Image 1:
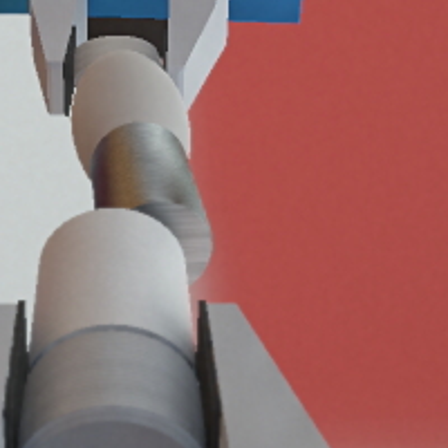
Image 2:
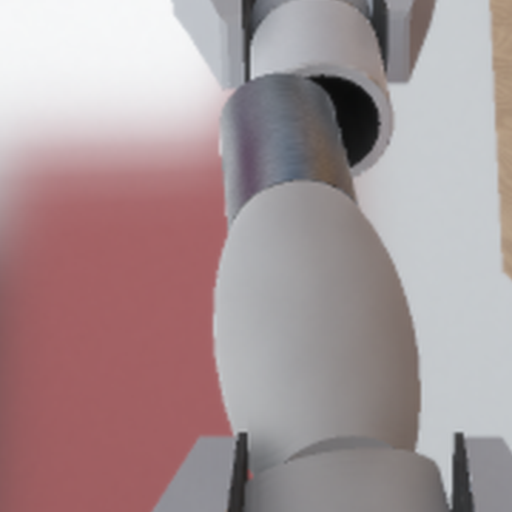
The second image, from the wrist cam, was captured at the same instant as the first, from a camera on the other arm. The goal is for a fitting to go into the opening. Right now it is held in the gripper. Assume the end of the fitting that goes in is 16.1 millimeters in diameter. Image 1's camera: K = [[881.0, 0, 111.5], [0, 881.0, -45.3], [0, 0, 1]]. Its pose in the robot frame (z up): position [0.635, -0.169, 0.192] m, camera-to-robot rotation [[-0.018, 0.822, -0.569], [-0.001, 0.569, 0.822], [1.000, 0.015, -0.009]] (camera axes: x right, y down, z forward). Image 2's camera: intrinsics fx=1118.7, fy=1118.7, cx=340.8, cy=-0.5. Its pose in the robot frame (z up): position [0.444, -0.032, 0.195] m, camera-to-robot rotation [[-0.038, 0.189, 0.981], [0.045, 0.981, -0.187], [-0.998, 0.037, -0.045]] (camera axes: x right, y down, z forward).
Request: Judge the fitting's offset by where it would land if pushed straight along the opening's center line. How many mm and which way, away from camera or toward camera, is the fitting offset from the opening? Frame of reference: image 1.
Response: 2 mm toward the camera.
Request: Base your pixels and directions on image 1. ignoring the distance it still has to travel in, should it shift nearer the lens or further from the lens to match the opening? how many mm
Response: further from the lens, 2 mm
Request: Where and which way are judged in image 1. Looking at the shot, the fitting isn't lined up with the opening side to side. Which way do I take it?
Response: Left
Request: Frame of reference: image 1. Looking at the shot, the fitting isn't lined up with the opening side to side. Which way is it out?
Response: Right
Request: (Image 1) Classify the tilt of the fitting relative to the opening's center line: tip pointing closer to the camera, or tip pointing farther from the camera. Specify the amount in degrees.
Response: closer, 4.3°
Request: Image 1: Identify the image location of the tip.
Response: [157, 250]
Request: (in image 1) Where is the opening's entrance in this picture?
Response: [112, 267]
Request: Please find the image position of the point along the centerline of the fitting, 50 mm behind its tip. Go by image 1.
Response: [124, 99]
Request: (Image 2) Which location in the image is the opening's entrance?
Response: [322, 126]
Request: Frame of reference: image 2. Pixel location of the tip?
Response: [276, 119]
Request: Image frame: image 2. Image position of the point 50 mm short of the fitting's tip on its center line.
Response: [326, 407]
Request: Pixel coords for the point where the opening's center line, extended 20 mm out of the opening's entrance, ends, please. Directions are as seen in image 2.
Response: [331, 209]
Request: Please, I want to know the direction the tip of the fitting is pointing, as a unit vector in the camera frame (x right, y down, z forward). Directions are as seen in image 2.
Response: [-0.15, -0.48, 0.86]
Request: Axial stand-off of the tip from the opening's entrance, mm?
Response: 1 mm
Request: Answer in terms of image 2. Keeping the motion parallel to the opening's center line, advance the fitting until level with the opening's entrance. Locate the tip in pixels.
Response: [276, 115]
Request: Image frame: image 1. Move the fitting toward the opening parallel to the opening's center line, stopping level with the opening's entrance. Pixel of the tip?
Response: [157, 255]
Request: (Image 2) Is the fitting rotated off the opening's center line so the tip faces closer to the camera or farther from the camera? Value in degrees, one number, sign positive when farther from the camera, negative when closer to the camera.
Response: -4.7
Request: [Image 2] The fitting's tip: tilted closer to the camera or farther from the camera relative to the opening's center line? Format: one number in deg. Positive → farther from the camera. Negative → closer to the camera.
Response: -4.7
